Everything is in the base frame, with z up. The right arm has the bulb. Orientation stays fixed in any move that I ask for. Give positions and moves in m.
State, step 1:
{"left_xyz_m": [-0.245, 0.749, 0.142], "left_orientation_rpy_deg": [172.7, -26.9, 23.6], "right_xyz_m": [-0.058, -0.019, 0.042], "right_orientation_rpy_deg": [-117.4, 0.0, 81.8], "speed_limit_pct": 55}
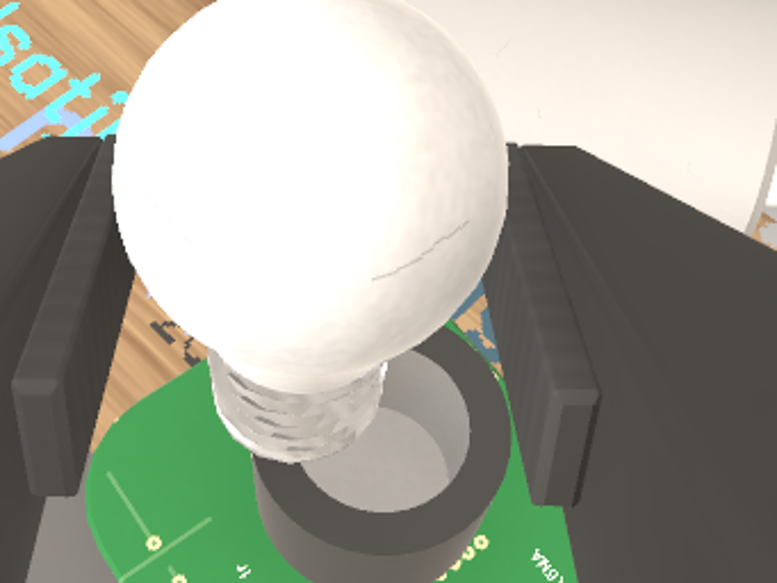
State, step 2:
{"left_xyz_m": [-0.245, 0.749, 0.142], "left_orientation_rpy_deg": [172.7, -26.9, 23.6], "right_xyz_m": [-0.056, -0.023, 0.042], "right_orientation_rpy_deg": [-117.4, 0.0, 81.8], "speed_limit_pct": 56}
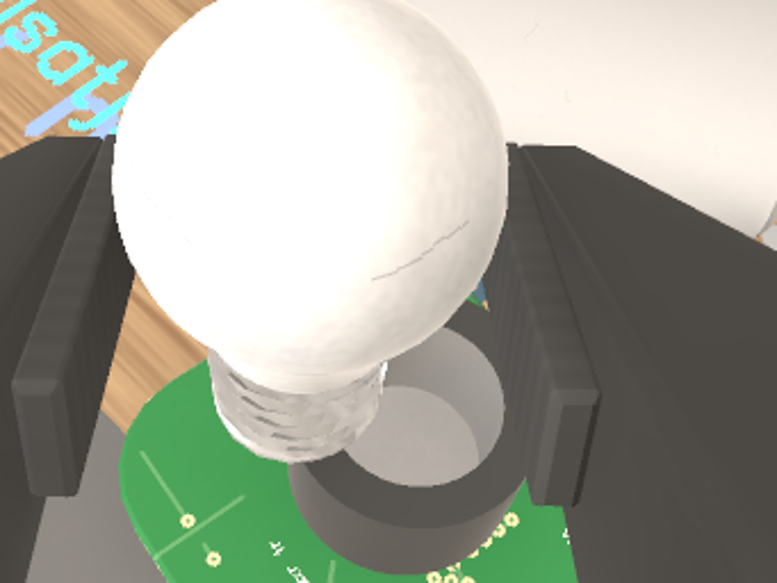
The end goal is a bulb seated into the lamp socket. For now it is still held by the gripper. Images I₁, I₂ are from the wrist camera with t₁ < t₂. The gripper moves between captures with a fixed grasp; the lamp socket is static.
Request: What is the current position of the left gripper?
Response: [-0.245, 0.749, 0.142]

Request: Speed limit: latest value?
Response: 56%

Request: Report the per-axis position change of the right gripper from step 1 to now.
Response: [0.002, -0.004, 0.000]
